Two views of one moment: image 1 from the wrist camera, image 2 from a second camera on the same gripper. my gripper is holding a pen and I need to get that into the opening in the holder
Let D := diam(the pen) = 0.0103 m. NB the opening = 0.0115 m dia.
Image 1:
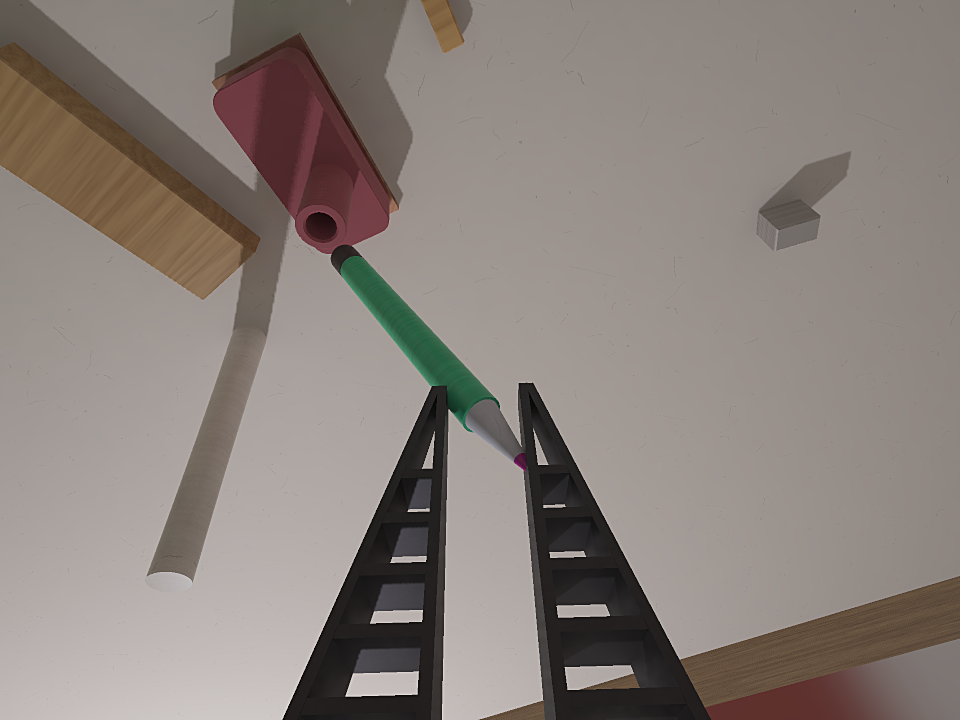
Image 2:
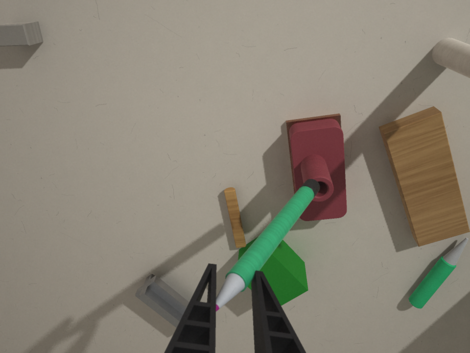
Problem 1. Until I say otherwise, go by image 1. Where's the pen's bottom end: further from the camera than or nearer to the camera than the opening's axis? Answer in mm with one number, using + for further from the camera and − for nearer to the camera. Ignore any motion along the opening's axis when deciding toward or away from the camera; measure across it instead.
+3.8
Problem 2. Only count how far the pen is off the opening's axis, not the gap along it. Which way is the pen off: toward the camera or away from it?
Away from the camera, 3.8 mm.
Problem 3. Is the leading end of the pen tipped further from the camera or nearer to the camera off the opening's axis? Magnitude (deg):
14° further
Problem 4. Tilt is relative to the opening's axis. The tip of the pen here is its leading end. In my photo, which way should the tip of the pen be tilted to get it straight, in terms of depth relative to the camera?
Toward the camera
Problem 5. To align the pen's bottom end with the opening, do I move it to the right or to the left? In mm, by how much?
9.9 mm left
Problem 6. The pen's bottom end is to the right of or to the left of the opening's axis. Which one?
Right
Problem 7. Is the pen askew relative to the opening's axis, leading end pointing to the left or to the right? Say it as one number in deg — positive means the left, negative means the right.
+21
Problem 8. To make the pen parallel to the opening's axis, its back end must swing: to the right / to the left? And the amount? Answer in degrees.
21° left
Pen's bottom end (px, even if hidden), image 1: (343, 256)
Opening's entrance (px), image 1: (320, 227)
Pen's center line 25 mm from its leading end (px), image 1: (367, 284)
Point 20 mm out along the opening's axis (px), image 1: (314, 255)
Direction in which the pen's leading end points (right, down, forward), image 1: [-0.50, -0.51, 0.70]
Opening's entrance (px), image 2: (319, 189)
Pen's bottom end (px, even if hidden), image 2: (312, 185)
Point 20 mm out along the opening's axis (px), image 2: (323, 205)
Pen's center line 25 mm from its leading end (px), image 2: (298, 203)
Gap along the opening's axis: 10.8 mm
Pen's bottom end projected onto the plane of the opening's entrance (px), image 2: (310, 178)
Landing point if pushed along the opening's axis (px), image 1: (345, 242)
